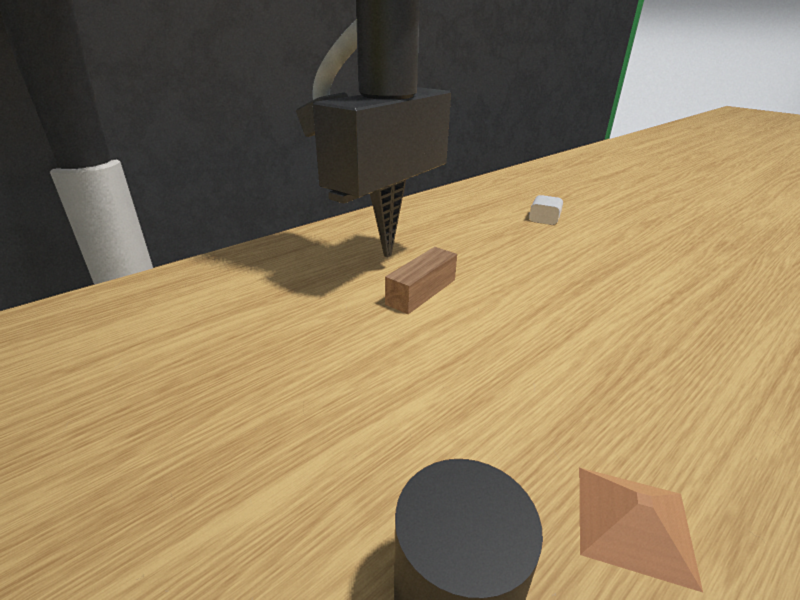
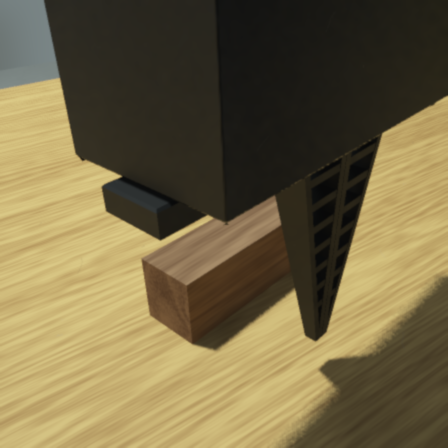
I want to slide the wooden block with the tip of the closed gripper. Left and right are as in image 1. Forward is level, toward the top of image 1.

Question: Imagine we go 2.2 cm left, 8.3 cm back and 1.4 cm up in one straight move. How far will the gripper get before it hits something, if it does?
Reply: All the way
